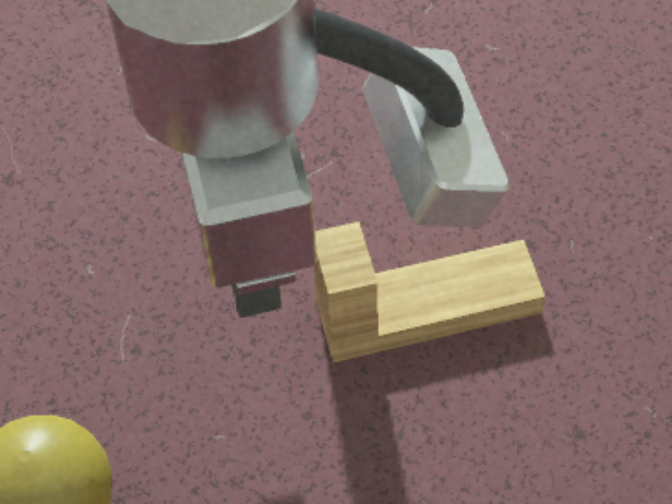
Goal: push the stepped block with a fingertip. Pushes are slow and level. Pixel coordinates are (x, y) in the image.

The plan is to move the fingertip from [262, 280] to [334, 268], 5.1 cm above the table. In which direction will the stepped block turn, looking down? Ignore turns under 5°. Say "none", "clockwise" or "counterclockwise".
none
